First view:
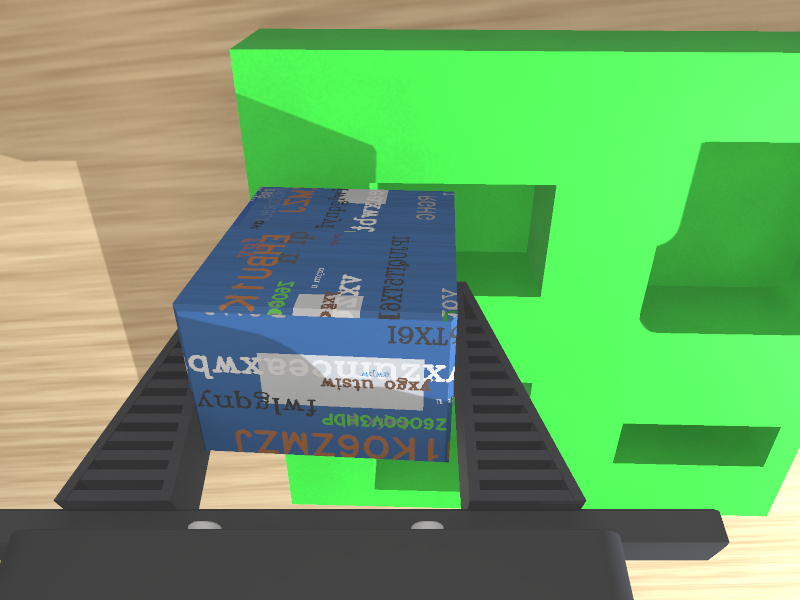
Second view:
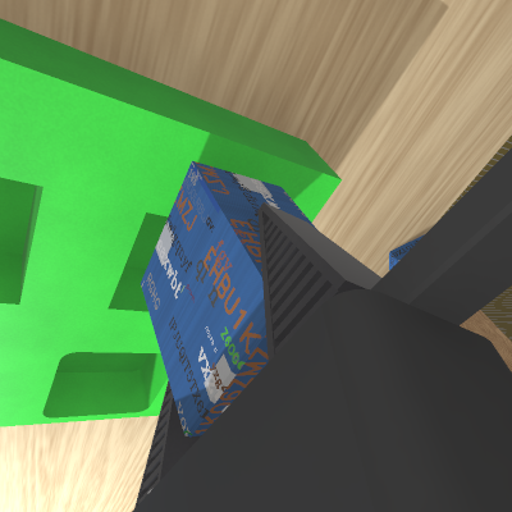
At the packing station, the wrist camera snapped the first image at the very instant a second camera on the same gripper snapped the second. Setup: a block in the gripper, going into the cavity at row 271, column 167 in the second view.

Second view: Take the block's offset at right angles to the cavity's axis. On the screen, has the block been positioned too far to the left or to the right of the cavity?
It has been positioned too far to the right.

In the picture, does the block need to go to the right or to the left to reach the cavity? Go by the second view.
It needs to go to the left.

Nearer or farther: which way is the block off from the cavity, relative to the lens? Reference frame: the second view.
Nearer

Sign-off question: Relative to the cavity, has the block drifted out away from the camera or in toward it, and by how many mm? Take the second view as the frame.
In toward the camera, 18.9 mm

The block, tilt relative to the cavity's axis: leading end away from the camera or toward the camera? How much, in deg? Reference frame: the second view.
Away, 0.6°
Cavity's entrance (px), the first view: (459, 242)
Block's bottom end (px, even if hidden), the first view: (359, 248)
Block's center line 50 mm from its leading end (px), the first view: (325, 367)
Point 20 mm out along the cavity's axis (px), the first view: (463, 280)
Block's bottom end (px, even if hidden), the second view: (207, 234)
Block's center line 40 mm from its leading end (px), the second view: (255, 326)
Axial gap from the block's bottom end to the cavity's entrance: 9.2 mm
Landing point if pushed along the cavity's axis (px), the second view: (200, 218)
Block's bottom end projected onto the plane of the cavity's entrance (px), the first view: (362, 232)

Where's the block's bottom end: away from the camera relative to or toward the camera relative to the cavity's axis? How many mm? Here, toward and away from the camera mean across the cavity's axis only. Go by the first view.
Toward, 1.9 mm

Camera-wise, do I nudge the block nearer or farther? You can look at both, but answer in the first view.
farther

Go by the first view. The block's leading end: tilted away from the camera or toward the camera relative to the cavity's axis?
Away

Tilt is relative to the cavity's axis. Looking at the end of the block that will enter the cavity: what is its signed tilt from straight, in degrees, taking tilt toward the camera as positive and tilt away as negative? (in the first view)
-1.6°
